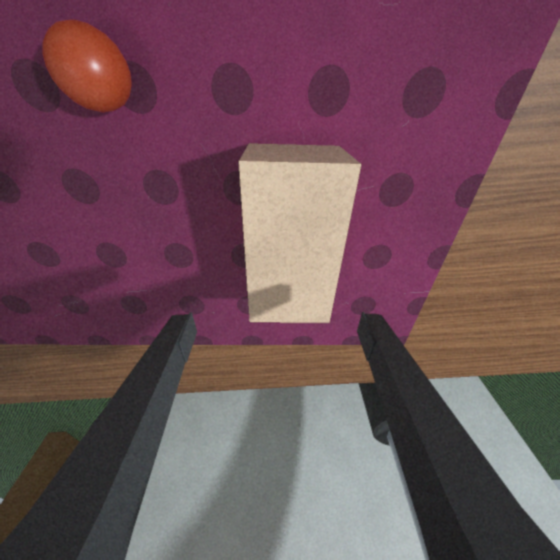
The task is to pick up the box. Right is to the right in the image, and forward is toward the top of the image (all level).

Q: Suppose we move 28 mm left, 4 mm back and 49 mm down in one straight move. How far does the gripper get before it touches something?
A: About 43 mm

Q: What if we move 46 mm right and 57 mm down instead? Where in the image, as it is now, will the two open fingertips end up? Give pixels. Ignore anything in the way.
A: (297, 252) and (410, 252)

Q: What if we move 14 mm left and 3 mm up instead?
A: (158, 328) and (327, 327)

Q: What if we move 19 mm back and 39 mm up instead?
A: (174, 447) and (378, 445)

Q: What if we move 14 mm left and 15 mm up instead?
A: (146, 352) and (332, 351)

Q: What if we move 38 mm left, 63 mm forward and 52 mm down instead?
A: (107, 130) and (266, 131)

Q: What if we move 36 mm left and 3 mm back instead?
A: (110, 328) and (272, 327)

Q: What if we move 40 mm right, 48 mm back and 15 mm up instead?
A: (289, 415) and (430, 414)

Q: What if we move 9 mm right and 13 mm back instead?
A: (220, 342) and (373, 341)
